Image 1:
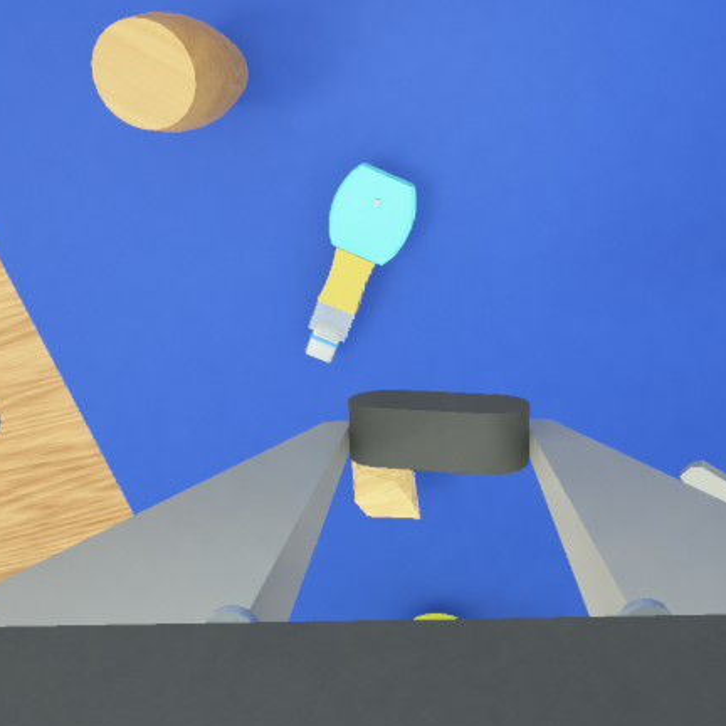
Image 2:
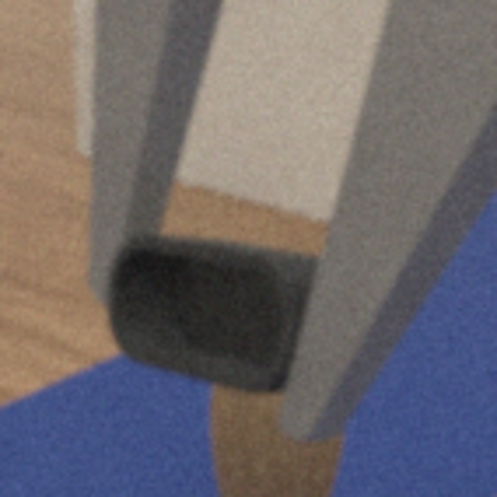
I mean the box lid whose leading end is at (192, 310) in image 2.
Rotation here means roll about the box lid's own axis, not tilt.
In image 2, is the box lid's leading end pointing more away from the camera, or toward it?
Toward
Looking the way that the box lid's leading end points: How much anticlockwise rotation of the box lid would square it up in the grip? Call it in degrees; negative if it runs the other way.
+15
